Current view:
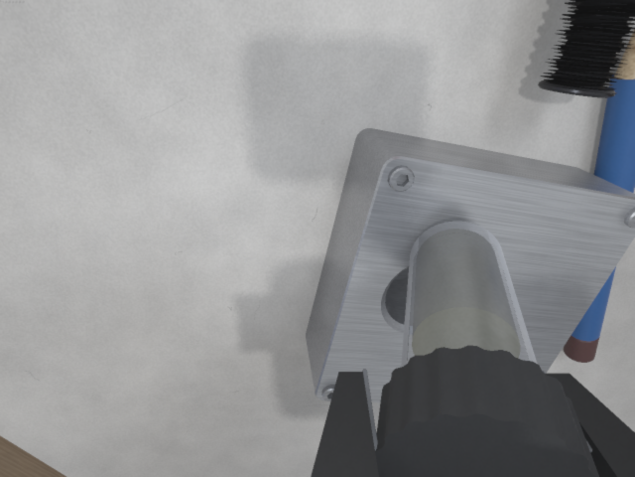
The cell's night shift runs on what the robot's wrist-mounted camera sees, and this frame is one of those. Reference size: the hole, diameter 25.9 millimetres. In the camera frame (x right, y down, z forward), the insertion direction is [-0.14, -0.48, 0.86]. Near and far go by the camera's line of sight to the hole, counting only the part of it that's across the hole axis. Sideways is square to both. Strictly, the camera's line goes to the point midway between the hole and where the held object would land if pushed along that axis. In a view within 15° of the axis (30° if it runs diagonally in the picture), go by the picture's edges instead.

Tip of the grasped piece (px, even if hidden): (454, 259)
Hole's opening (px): (426, 298)
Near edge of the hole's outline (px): (407, 273)
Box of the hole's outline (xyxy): [387, 264, 465, 330]
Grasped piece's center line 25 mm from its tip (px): (460, 313)
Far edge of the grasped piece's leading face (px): (471, 288)
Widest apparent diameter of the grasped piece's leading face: 83 px
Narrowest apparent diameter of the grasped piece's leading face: 68 px
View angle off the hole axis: 43.9 deg
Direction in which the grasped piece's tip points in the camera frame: [0.24, -0.48, 0.85]
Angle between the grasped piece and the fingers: 14.6 deg
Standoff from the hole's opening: 4.4 mm
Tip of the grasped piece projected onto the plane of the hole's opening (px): (448, 251)
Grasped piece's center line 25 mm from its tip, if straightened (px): (501, 314)
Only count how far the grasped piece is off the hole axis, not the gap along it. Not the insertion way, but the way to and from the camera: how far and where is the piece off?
11.3 mm too close to the camera
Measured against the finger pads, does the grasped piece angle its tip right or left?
Right
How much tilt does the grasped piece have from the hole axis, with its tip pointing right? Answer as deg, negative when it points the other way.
17.5
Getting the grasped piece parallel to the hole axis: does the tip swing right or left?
Left
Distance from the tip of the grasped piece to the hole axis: 17.7 mm
